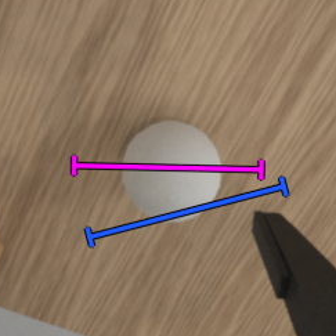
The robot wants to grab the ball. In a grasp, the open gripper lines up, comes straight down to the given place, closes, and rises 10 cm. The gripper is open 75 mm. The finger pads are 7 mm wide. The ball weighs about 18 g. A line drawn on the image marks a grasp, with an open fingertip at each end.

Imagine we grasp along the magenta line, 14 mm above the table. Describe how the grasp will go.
It's held firmly, and lifts cleanly.
